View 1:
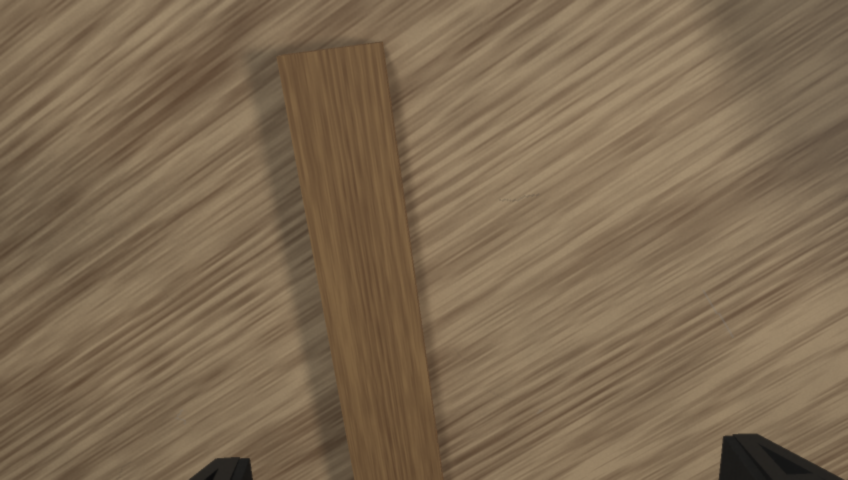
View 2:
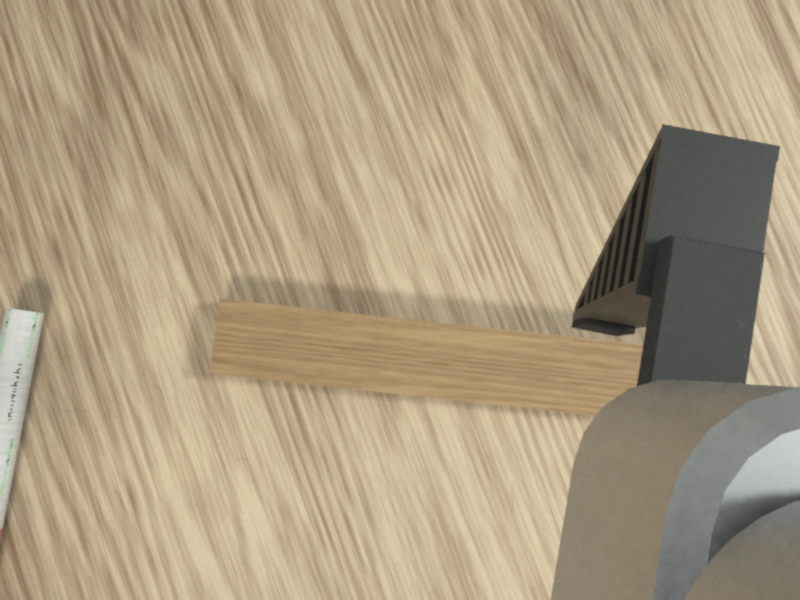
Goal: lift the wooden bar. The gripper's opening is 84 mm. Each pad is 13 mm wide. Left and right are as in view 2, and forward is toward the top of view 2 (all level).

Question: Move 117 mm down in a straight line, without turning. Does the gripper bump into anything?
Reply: No.
